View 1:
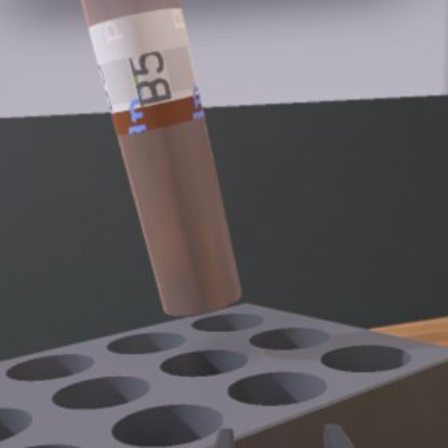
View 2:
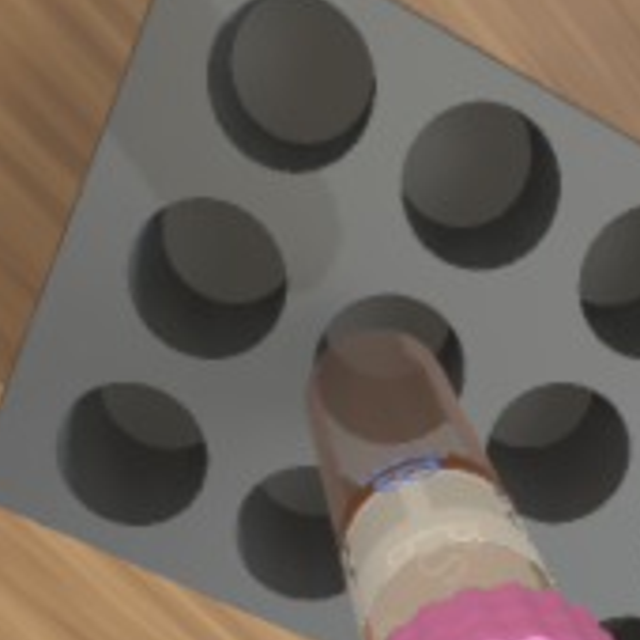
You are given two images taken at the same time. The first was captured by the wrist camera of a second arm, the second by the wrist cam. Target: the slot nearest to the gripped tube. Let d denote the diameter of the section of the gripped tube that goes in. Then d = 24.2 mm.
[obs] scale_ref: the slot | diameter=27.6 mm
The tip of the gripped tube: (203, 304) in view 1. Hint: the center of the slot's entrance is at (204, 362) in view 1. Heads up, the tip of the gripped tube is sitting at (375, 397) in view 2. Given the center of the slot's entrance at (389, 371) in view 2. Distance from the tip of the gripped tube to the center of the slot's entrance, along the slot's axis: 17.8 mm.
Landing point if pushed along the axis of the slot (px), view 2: (374, 369)
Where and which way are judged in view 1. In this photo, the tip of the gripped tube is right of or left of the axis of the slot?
Right
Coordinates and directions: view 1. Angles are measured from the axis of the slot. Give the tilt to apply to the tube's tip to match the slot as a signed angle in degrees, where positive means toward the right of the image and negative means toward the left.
-7.9°
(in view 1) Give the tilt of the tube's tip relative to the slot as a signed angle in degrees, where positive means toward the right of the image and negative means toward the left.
+7.9°
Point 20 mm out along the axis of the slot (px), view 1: (198, 299)
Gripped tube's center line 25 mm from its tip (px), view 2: (397, 456)
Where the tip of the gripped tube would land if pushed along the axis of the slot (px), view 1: (209, 360)
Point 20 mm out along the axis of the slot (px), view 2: (391, 402)
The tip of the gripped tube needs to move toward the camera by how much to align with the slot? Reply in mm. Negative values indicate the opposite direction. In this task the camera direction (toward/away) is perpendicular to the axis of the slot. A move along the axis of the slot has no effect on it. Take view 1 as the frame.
+2.2
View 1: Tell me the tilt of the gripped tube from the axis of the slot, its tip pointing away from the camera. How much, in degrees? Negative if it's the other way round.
+3.8
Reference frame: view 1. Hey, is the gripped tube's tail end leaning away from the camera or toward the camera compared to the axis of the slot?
Toward
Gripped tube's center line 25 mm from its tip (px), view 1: (184, 222)
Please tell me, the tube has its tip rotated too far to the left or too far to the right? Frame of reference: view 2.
Too far to the left.
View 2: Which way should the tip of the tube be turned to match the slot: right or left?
Right
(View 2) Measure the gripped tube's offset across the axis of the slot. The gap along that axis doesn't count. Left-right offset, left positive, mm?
2.7 mm
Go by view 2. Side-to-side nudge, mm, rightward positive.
2.7 mm
